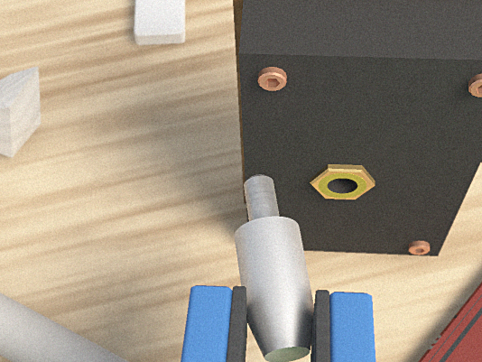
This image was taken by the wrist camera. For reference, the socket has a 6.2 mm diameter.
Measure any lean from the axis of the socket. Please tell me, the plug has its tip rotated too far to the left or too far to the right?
Too far to the left.

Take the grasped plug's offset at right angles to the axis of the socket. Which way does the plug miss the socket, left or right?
left

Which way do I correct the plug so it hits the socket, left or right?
right

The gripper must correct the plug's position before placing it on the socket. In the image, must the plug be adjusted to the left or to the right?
To the right

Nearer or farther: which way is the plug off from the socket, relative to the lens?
Nearer

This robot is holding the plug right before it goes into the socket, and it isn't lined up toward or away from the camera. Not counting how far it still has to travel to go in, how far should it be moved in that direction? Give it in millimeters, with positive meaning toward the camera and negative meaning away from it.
-15.0 mm
